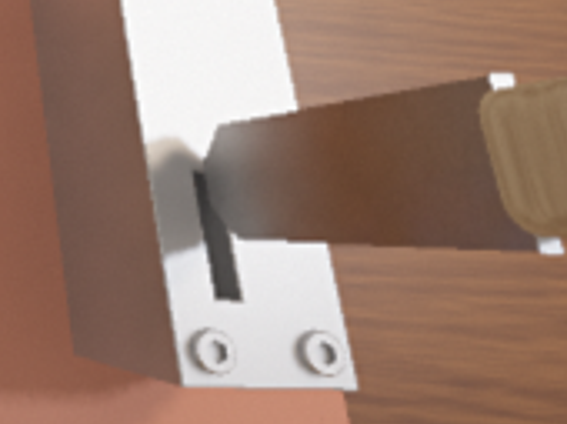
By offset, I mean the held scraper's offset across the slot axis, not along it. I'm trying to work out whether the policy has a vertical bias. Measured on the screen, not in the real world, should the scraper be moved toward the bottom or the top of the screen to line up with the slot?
Bottom

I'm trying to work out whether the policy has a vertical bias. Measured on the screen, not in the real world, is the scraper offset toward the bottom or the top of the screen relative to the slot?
Top
